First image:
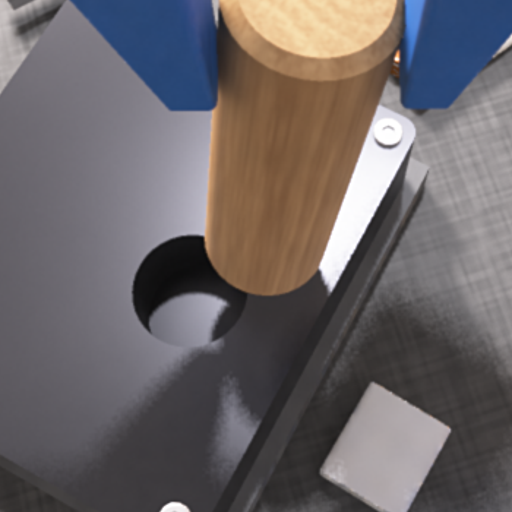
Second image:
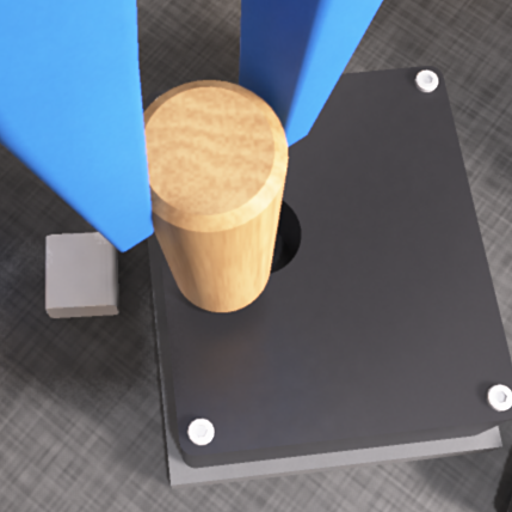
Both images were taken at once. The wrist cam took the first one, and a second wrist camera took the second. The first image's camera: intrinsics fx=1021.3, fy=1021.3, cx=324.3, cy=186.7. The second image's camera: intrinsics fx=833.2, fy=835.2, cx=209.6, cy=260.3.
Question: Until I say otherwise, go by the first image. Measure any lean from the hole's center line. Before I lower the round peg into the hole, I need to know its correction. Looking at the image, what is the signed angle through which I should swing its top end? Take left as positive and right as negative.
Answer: 8°
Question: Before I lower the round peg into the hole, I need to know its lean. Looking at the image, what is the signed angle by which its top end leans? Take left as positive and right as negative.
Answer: -8°
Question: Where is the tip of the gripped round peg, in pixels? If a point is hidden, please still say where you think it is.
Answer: [265, 241]
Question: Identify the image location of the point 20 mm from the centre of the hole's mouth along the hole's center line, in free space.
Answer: [178, 264]
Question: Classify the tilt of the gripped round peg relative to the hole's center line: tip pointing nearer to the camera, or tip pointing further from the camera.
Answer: Nearer
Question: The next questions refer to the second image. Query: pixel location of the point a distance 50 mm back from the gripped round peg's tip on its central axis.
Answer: [215, 211]
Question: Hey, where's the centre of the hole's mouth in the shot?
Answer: [256, 232]
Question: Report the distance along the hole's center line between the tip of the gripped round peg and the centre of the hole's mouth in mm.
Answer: 14.3 mm
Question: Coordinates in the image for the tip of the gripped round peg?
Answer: [221, 265]
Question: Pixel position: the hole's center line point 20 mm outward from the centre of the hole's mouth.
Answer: [261, 202]
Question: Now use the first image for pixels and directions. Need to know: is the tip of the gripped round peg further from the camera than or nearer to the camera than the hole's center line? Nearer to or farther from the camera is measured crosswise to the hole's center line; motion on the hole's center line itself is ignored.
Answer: Further
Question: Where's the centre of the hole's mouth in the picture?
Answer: [190, 289]
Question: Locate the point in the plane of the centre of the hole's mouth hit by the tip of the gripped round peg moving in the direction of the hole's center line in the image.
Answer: [268, 261]
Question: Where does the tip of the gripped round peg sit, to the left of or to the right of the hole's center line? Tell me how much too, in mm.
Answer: Right, 17.3 mm
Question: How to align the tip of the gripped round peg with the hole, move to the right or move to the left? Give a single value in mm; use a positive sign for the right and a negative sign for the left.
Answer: -17.3
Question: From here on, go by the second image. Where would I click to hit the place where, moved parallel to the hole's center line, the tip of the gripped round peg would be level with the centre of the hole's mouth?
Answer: [220, 283]
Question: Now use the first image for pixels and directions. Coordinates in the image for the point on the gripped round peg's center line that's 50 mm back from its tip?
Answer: [290, 120]
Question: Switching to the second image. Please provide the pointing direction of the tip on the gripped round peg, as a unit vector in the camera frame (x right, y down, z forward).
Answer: [0.04, 0.21, 0.98]
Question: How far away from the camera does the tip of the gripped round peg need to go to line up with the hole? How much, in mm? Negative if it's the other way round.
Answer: 15.5
